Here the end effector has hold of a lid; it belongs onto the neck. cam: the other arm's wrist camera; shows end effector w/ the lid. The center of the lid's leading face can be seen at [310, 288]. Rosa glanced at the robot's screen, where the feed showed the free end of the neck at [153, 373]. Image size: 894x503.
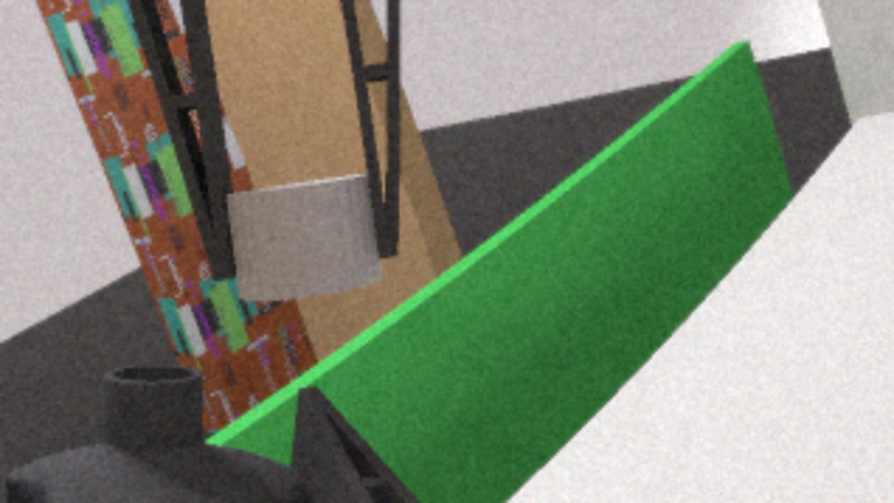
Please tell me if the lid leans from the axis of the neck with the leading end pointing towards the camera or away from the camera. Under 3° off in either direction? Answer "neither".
neither

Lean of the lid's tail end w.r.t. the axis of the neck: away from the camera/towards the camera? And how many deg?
away, 1°

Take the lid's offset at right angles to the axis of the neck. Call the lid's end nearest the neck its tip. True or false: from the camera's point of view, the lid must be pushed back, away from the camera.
False

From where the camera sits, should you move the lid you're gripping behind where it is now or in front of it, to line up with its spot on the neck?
In front

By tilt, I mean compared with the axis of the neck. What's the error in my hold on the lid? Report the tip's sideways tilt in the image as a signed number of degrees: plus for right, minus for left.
7°

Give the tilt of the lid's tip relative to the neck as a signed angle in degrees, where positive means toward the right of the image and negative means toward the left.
+7°

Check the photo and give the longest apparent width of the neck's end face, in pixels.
99 px

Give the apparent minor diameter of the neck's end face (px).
19 px

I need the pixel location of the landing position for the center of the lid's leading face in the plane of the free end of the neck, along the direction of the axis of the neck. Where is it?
[310, 363]

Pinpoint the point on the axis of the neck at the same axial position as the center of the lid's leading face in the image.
[153, 295]

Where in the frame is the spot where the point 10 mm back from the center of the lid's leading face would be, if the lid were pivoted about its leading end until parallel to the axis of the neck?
[310, 217]
